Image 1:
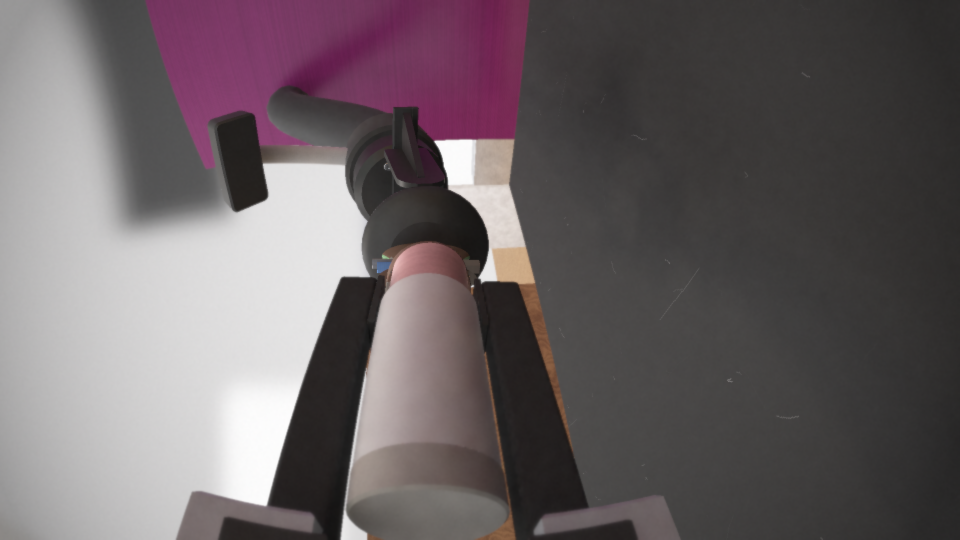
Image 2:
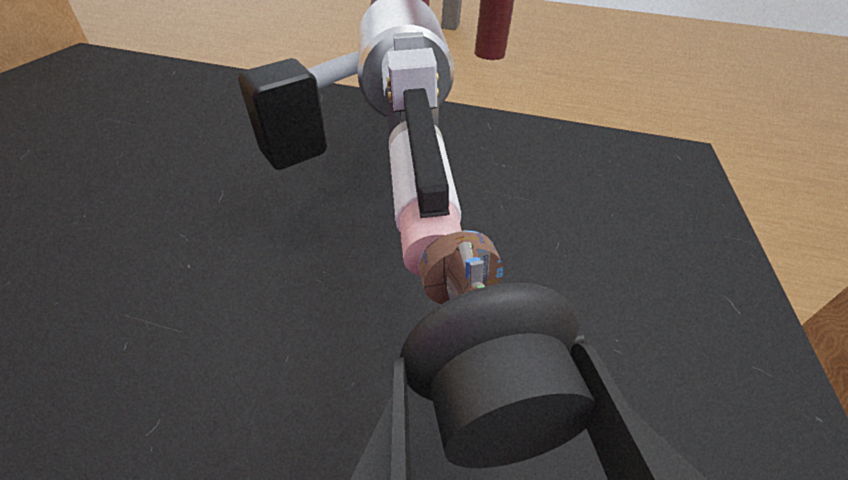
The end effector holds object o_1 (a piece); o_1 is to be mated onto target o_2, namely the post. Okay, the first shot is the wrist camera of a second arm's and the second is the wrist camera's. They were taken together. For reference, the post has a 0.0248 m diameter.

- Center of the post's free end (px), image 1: (429, 276)
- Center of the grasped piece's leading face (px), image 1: (428, 291)
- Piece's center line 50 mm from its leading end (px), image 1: (424, 241)
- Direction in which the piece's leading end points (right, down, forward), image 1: [0.14, 0.43, -0.89]
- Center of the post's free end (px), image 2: (435, 256)
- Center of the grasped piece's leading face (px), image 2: (456, 260)
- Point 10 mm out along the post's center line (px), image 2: (438, 276)
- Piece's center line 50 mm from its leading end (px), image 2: (499, 376)
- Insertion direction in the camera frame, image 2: [-0.11, -0.71, 0.70]
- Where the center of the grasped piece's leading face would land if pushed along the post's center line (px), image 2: (455, 254)
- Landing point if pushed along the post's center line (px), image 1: (428, 296)

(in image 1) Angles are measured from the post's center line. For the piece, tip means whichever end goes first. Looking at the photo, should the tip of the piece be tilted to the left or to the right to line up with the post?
To the left.

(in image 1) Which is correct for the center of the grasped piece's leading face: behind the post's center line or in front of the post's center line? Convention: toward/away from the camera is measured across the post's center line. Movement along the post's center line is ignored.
Behind

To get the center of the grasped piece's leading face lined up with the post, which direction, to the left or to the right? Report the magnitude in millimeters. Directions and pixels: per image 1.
Right, 0.2 mm

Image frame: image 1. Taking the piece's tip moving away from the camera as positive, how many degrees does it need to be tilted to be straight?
6°

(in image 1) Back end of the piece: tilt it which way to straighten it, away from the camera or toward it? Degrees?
Toward the camera, 6°
